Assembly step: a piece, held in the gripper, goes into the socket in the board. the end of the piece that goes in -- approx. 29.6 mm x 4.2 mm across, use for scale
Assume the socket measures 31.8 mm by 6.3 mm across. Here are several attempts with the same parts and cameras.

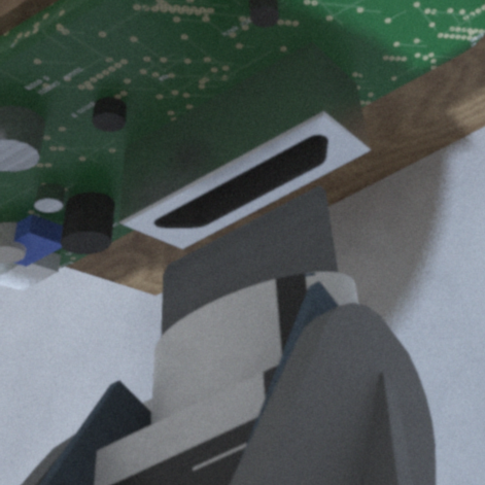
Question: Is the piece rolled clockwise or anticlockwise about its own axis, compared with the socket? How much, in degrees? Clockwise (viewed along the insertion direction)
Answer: 0 degrees

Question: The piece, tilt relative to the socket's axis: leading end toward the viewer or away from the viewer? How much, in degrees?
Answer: 0 degrees
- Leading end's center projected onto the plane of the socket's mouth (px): [247, 187]
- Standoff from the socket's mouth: 8 mm

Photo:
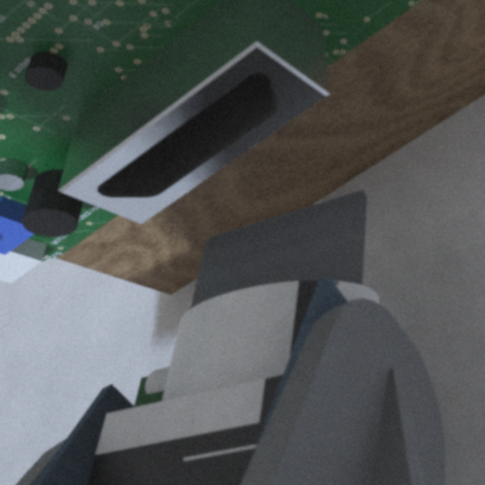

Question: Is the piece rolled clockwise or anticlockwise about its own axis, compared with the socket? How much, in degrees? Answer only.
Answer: Clockwise, 8 degrees

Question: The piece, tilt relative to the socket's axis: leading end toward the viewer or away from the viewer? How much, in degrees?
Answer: Toward, 8 degrees
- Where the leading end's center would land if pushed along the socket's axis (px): [290, 192]
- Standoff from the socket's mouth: 5 mm

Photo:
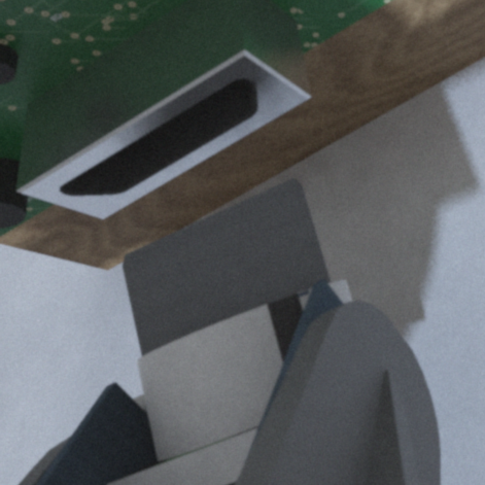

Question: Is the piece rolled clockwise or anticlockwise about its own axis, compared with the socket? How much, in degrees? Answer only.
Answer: Clockwise, 2 degrees

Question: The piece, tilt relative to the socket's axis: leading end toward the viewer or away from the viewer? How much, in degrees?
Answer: Toward, 17 degrees
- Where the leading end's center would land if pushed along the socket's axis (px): [212, 166]
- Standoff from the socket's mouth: 9 mm

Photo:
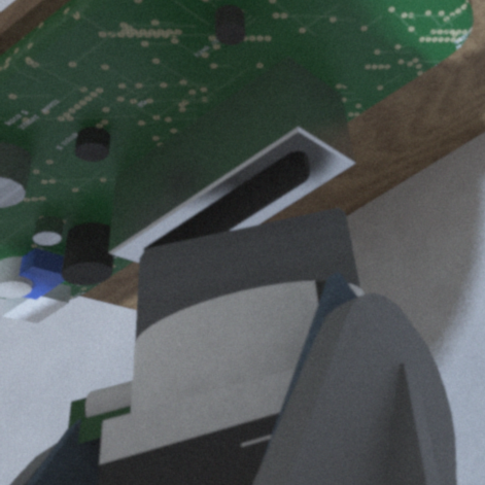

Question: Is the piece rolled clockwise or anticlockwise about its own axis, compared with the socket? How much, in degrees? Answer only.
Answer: Clockwise, 34 degrees

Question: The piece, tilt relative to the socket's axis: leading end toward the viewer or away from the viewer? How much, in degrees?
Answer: Away, 1 degree
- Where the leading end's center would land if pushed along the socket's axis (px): [247, 208]
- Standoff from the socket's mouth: 5 mm

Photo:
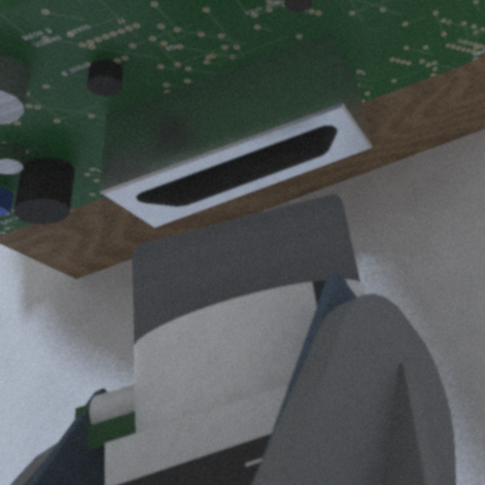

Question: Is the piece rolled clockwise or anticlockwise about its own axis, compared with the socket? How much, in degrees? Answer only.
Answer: Clockwise, 13 degrees

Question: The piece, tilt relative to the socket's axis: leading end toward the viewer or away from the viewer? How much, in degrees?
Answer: Toward, 5 degrees
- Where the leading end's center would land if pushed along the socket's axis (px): [239, 171]
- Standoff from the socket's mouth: 9 mm

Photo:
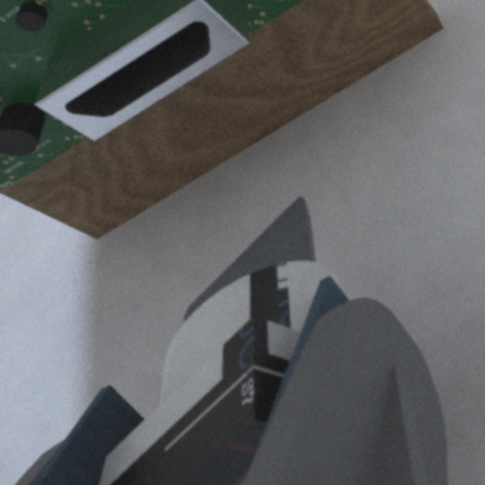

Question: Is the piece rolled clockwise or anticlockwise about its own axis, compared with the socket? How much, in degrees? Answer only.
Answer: Anticlockwise, 13 degrees

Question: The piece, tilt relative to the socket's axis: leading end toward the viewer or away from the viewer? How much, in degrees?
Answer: Away, 8 degrees
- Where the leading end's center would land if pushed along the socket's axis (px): [245, 92]
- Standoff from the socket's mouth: 41 mm
